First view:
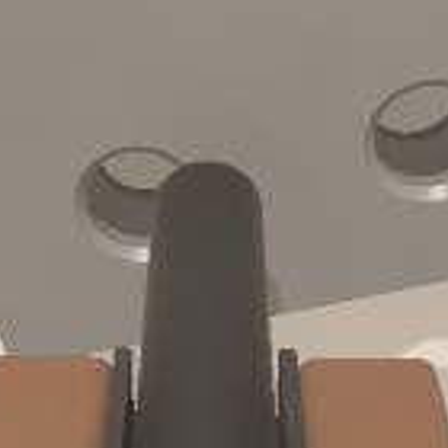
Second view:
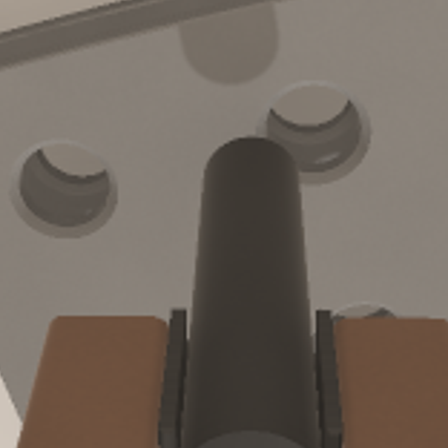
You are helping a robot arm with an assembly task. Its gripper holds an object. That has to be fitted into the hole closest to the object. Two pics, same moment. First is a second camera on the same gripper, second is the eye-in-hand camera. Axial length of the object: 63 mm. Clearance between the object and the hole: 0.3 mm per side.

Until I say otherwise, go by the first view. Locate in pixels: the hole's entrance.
x=138, y=205
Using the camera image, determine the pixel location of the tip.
x=207, y=210
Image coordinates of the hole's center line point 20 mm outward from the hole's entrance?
x=130, y=284
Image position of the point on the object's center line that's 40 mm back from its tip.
x=205, y=406
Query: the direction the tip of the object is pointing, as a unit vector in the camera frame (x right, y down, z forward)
[-0.01, -0.55, 0.84]
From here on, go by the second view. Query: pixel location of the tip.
x=251, y=180
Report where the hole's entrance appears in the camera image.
x=313, y=133
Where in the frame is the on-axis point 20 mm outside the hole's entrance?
x=320, y=197
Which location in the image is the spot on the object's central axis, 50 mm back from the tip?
x=250, y=402
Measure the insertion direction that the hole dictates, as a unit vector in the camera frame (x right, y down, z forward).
[-0.02, -0.54, 0.84]
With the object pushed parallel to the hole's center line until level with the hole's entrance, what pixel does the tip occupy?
x=251, y=155
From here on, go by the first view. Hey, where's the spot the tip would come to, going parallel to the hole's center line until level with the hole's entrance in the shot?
x=207, y=181
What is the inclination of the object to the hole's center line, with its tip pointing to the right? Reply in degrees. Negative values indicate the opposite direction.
0
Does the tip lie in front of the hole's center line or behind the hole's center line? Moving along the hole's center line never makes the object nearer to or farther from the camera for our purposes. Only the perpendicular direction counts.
In front
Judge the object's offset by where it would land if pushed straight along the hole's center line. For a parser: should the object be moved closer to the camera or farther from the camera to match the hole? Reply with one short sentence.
It should be moved farther from the camera.
